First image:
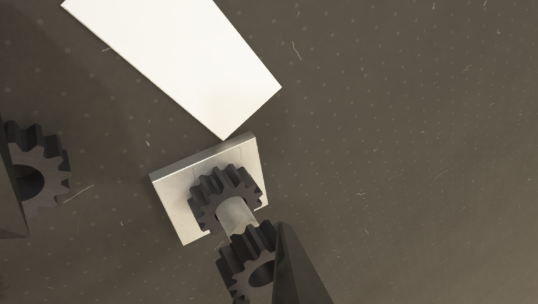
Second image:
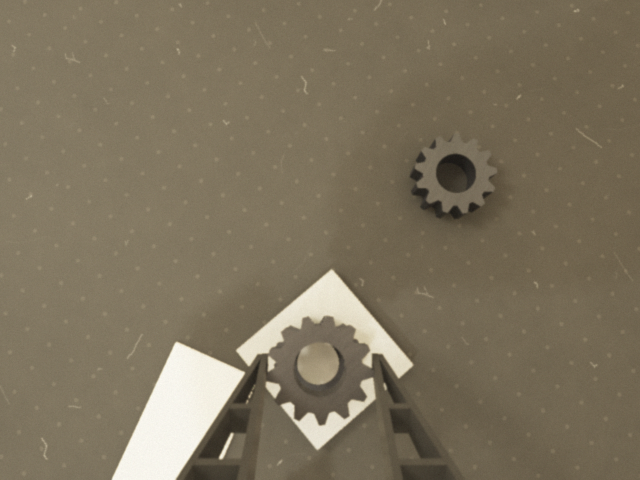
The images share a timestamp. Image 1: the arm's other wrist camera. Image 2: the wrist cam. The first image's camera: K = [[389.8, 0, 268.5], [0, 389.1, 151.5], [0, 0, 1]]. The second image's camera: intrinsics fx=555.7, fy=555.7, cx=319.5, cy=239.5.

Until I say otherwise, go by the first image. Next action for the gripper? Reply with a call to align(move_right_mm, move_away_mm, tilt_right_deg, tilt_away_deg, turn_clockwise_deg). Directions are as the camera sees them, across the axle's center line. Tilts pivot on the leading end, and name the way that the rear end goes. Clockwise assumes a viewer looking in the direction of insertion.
align(0.4, -0.2, 1, 0, 0)
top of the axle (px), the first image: (244, 233)
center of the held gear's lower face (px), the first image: (252, 248)
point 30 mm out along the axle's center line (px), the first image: (280, 294)
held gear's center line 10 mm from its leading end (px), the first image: (263, 268)
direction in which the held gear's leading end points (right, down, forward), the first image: [-0.45, -0.58, 0.68]
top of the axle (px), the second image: (318, 363)
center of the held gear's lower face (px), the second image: (319, 365)
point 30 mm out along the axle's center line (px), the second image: (318, 371)
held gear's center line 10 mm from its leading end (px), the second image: (319, 368)
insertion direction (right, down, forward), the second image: [0.00, 0.14, 0.99]
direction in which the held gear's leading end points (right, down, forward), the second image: [-0.01, 0.13, 0.99]
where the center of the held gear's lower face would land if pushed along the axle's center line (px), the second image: (319, 363)
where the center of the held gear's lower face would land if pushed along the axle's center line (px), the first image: (244, 233)
